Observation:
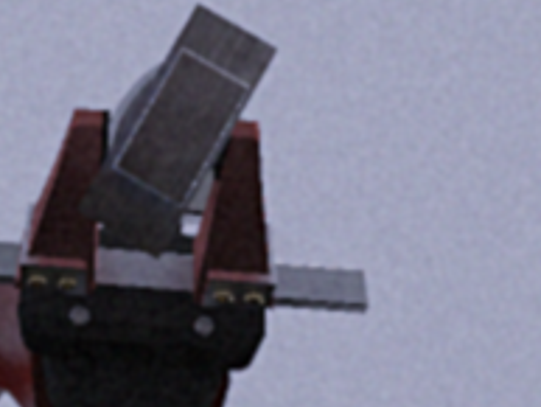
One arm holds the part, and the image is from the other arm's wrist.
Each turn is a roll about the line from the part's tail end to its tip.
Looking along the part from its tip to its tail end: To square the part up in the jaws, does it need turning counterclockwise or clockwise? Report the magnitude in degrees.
27° counterclockwise
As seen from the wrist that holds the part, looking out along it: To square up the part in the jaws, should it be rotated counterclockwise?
No
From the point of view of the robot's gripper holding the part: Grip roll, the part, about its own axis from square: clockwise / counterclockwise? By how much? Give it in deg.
27° counterclockwise
